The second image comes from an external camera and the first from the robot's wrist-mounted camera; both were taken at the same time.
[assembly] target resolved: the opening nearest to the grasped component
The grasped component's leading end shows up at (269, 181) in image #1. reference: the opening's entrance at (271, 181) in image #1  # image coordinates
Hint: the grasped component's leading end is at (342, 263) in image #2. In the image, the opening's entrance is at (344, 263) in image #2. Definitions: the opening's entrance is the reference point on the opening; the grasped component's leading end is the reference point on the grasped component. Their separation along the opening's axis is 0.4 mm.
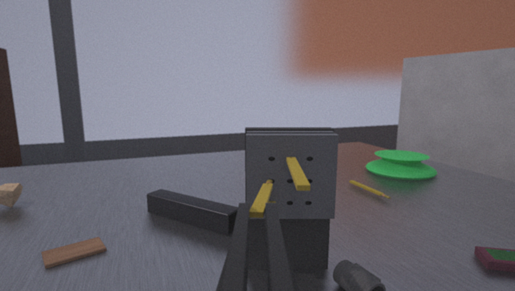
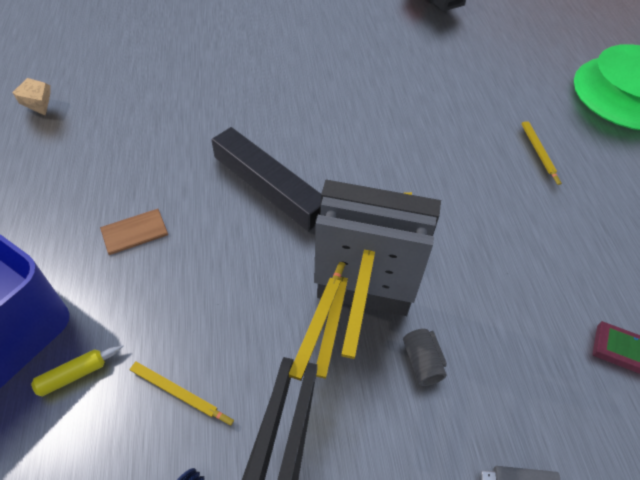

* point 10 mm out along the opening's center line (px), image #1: (272, 186)
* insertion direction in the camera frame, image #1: [0.00, -0.19, 0.98]
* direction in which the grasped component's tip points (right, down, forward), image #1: [0.12, -0.09, 0.99]
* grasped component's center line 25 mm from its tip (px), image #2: (326, 301)
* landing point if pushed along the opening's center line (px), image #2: (342, 262)
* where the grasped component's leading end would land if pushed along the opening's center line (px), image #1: (269, 181)

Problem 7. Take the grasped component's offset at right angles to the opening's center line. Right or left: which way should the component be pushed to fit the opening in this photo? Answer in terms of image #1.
It should be pushed to the right.

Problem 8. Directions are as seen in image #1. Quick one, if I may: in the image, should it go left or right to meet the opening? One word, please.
right

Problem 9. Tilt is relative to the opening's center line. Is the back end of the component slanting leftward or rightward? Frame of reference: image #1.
It slants leftward.

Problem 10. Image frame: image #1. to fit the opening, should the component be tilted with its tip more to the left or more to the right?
left

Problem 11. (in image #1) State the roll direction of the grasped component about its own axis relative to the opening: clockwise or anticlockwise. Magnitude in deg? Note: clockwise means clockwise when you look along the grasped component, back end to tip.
Unclear from this view: probably between 33.0° clockwise and 8.0° anticlockwise. A closer look or another angle would help.

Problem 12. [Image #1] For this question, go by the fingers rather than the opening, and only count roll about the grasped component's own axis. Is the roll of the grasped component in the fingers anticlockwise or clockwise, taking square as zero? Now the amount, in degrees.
Can't tell exactly from this view: probably between 14.0° clockwise and 27.0° anticlockwise. A closer look or another angle would help.

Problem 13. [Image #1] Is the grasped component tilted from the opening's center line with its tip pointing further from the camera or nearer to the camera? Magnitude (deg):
6.3° further
